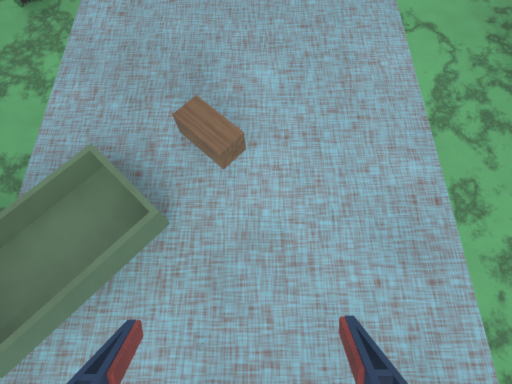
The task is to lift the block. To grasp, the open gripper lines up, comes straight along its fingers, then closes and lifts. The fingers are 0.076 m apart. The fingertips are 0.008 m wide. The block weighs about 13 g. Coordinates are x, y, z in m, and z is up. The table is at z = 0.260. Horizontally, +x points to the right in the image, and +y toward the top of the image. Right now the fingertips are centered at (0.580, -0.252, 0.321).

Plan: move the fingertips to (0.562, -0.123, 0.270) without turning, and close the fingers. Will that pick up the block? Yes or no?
Yes

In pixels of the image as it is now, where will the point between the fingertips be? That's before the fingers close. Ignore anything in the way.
(222, 126)

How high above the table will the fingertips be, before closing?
0.010 m
